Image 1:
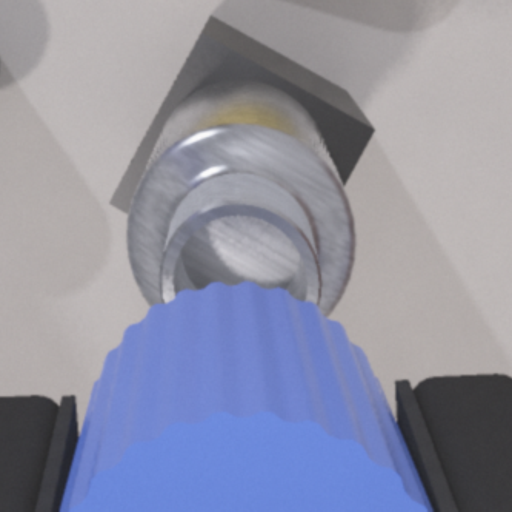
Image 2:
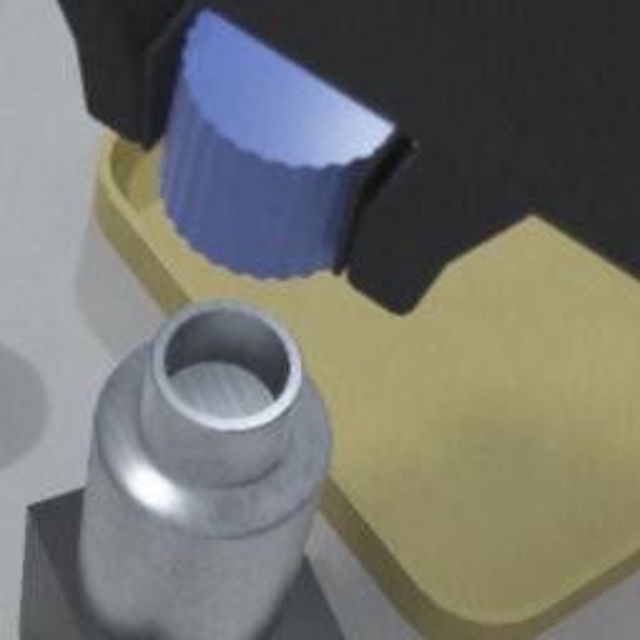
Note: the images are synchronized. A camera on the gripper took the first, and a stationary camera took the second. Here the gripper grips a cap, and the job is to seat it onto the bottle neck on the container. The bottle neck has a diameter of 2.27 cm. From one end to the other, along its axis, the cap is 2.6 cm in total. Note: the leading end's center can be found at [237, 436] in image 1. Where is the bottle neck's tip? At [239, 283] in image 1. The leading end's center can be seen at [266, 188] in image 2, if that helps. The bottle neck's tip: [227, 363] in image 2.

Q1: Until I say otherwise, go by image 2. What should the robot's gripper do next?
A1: Tilt the cap's tail end 2° left, pivoting on its leading end. Shift the cap 1.0 mm towards the camera. Then guide it straight on.
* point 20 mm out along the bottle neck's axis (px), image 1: [239, 343]
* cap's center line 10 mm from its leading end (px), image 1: [241, 496]
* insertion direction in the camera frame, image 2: [-0.07, 0.55, 0.83]
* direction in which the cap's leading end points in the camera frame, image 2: [-0.10, 0.54, 0.84]
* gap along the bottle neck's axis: 43.3 mm
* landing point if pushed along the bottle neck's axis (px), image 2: [231, 358]
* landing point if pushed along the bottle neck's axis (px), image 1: [239, 275]
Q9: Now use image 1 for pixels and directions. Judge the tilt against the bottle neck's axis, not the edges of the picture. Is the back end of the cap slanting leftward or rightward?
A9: It slants rightward.
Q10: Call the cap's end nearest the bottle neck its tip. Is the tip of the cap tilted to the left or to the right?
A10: The tip is tilted to the left.
